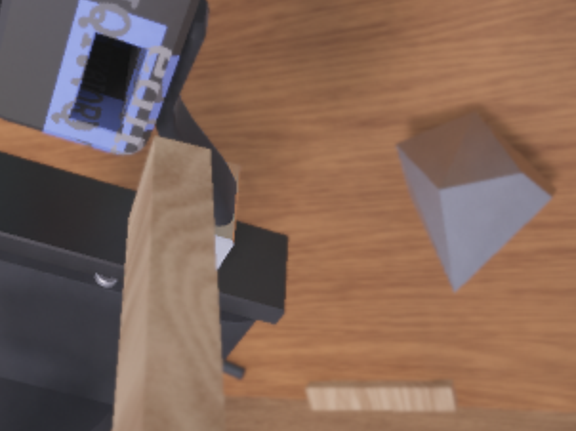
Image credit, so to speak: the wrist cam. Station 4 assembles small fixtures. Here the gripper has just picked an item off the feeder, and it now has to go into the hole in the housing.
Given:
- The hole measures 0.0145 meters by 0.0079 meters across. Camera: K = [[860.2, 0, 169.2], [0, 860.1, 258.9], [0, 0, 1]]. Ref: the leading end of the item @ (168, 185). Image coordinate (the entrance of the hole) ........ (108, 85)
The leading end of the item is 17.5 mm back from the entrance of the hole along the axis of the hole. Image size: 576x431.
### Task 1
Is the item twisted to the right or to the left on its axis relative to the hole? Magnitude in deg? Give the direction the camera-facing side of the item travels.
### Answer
2.9° left
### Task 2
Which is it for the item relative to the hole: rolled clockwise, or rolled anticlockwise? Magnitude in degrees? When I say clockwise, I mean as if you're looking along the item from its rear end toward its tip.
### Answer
2.9° anticlockwise
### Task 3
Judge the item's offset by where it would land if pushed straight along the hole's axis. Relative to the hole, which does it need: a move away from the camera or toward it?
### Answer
toward
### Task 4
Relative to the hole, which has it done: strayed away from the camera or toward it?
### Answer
away
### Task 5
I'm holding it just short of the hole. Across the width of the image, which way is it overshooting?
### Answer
To the right.
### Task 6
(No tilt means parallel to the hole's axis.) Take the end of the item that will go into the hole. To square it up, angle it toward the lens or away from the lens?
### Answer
Away from the lens
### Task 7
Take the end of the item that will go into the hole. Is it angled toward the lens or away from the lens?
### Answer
Toward the lens
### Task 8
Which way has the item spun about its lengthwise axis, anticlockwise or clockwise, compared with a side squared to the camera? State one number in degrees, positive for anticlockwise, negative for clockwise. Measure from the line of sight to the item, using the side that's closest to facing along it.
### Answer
-14.8
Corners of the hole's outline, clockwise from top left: (95, 33), (147, 50), (119, 134), (70, 119)
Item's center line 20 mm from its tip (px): (166, 279)
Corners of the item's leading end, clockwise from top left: (154, 135), (210, 149), (180, 231), (128, 219)
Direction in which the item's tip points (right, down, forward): [0.01, -0.63, 0.78]
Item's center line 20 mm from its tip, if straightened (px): (165, 273)
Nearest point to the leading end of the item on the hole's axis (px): (98, 141)
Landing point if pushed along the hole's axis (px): (170, 126)
